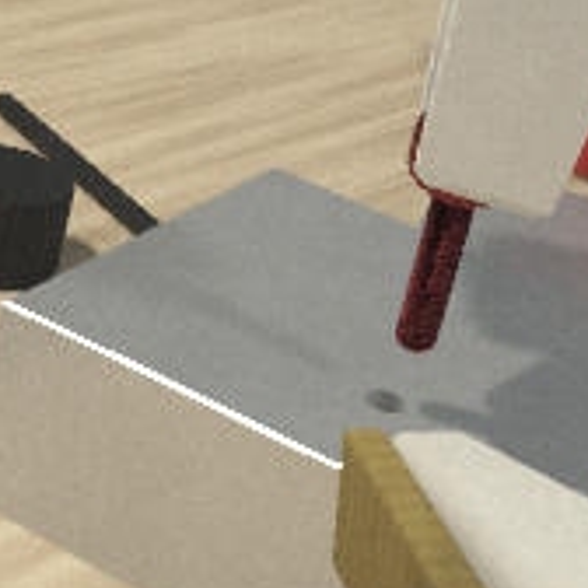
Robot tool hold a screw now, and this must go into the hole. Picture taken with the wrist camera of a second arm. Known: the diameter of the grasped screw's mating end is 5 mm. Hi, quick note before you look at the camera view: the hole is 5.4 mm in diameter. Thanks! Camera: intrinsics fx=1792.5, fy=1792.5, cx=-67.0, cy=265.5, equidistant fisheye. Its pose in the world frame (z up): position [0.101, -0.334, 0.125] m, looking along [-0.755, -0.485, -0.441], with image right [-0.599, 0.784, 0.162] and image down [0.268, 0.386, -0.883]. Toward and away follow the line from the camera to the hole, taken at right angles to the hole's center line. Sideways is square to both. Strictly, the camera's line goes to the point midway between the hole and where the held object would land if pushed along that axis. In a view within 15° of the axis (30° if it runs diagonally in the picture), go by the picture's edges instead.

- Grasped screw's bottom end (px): [415, 338]
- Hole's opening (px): [385, 401]
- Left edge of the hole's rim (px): [364, 394]
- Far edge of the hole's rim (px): [388, 391]
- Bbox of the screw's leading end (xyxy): [395, 324, 435, 353]
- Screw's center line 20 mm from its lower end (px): [452, 206]
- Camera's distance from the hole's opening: 21.4 cm
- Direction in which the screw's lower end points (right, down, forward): [-0.02, 0.74, 0.68]
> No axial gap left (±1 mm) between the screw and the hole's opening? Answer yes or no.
No
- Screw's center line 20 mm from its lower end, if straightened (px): [463, 181]
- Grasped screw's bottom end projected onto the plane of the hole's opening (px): [391, 411]
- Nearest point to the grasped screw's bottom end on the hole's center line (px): [408, 329]
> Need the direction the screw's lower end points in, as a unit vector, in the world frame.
[-0.30, -0.06, -0.95]
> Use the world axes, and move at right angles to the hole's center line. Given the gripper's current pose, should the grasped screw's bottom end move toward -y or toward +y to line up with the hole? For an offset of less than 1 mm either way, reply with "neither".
-y
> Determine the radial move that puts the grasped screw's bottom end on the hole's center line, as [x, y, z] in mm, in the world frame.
[-1.6, -1.6, 0.0]
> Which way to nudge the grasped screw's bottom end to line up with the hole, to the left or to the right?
Left
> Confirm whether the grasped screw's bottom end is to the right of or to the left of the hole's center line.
Right
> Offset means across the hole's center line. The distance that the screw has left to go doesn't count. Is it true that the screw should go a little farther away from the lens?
Yes
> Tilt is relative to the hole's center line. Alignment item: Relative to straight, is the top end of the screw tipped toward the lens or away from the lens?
The top end is tipped 18° toward the lens.
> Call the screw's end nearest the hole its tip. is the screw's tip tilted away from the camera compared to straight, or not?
yes
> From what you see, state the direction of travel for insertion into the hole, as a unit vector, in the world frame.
[0.00, 0.00, -1.00]
